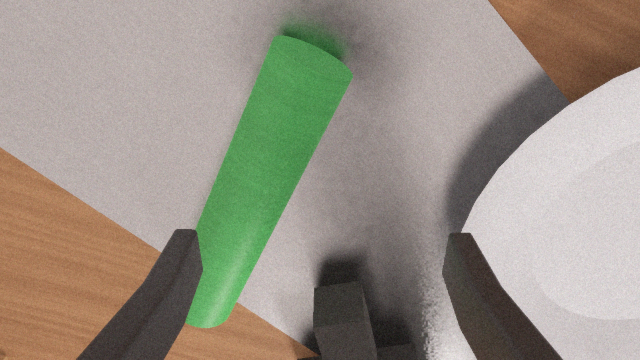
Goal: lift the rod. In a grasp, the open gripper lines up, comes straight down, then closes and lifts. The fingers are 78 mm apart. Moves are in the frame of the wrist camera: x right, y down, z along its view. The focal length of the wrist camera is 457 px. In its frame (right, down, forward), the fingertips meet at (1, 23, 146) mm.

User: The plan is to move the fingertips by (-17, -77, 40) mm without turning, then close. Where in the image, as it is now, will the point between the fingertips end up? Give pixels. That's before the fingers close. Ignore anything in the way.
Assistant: (279, 47)

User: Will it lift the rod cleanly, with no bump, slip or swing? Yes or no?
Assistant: No

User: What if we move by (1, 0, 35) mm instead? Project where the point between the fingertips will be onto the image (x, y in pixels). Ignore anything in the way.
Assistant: (324, 239)

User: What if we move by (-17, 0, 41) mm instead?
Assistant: (279, 237)

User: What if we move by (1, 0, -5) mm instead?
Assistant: (326, 255)

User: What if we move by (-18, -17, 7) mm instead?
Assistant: (267, 200)

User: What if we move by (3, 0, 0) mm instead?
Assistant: (332, 253)

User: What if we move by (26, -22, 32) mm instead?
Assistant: (387, 183)

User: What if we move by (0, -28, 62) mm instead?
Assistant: (321, 168)
